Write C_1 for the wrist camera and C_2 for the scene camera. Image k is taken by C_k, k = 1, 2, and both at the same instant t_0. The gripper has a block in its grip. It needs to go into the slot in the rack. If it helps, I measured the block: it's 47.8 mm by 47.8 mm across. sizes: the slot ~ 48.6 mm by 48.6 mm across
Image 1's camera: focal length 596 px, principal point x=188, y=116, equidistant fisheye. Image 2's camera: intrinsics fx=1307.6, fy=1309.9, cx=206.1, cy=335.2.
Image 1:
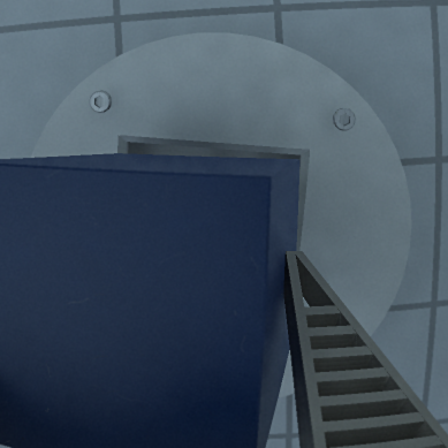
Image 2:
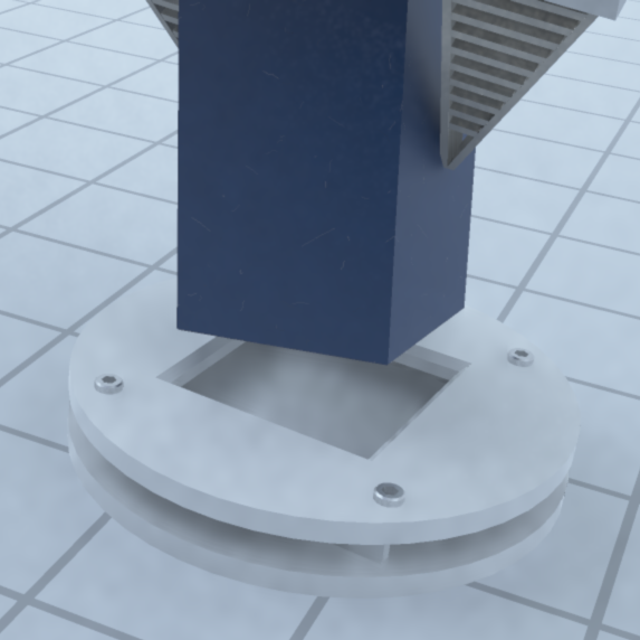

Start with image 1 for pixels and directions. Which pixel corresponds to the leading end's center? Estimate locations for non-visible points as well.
x=203, y=248

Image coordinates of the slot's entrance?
x=206, y=235

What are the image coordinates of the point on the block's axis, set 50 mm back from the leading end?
x=143, y=296

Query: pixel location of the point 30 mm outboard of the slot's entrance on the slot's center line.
x=197, y=272

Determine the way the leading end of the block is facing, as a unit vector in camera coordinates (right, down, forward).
[0.24, 0.04, 0.97]

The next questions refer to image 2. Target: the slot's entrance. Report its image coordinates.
x=318, y=370

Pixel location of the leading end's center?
x=325, y=319

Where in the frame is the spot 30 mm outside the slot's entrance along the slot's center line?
x=333, y=247

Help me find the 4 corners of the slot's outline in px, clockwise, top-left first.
x=167, y=376, x=277, y=302, x=460, y=363, x=367, y=453

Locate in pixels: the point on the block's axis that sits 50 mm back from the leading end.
x=334, y=89

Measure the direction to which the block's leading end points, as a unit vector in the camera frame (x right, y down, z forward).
[-0.01, 0.96, 0.29]

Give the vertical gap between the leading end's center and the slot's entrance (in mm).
12.7 mm

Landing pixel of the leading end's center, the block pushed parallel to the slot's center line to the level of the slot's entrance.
x=318, y=369

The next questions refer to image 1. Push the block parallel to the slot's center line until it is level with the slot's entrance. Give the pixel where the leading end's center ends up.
x=206, y=234

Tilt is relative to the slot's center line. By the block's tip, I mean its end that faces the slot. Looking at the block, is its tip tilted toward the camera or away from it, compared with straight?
away

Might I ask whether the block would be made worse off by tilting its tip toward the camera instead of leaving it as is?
No

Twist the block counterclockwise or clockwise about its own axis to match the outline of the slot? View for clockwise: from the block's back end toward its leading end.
clockwise

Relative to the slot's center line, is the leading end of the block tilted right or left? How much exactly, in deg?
right, 10°

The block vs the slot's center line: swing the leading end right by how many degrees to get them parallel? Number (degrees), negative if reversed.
-10
